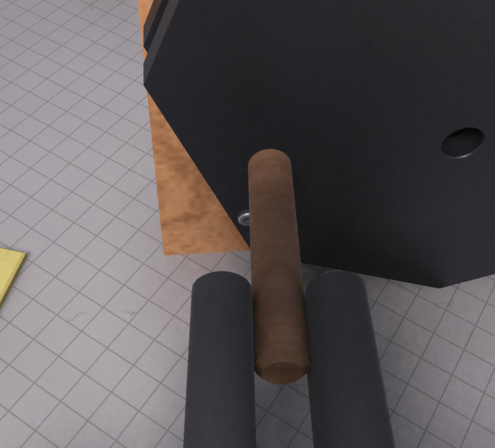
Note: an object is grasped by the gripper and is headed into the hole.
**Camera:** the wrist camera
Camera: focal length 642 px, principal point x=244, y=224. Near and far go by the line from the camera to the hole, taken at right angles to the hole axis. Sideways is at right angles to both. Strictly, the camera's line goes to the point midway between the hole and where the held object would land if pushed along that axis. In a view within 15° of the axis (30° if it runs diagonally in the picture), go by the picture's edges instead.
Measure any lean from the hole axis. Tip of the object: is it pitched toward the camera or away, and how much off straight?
Away, 8°
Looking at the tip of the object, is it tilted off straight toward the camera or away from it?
Away
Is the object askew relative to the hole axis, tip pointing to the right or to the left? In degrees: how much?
Right, 2°
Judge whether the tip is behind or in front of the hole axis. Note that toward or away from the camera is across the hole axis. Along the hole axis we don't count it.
In front
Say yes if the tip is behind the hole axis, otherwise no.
No
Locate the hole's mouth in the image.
x=462, y=143
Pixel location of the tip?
x=269, y=162
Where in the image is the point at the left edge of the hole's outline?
x=442, y=149
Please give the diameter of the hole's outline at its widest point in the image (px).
44 px
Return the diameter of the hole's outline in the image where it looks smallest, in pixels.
26 px
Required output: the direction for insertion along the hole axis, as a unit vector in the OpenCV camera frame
[-0.10, -0.79, 0.61]
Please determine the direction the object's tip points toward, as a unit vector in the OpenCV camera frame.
[-0.01, -0.72, 0.70]
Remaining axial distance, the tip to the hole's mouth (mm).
8 mm
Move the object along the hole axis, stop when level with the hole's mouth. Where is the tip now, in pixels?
x=264, y=131
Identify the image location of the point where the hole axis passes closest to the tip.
x=475, y=172
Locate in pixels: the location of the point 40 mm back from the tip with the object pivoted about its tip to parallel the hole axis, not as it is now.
x=304, y=374
